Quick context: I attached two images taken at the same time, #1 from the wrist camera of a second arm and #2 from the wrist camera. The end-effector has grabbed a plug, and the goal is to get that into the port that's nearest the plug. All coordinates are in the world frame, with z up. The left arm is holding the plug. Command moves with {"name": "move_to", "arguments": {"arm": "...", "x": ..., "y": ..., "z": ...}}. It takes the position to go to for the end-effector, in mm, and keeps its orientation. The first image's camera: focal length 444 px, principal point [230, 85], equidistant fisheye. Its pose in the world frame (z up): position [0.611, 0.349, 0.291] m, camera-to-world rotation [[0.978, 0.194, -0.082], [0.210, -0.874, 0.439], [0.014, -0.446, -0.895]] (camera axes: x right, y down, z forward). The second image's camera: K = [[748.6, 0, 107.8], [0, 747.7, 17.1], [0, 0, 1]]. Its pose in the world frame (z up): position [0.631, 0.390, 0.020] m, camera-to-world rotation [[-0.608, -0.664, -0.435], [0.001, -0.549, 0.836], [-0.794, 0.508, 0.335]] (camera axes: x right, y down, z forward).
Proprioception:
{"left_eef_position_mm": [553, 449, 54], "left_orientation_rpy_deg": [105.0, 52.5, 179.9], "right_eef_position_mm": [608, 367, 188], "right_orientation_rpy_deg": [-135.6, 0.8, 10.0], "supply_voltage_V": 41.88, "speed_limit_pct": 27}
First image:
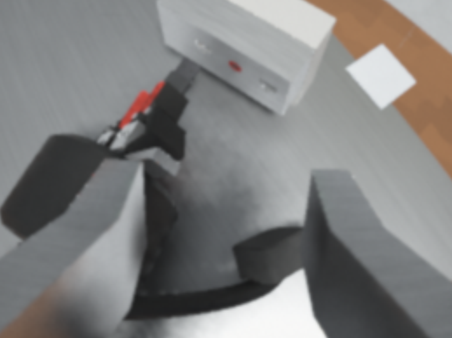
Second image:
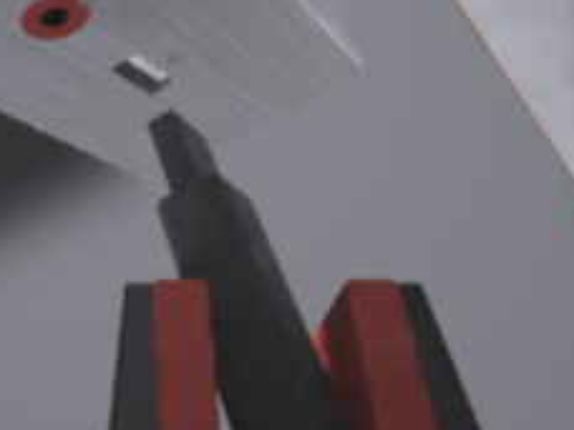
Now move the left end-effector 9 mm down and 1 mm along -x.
{"name": "move_to", "arguments": {"arm": "left", "x": 552, "y": 449, "z": 45}}

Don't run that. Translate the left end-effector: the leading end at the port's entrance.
{"name": "move_to", "arguments": {"arm": "left", "x": 557, "y": 460, "z": 56}}
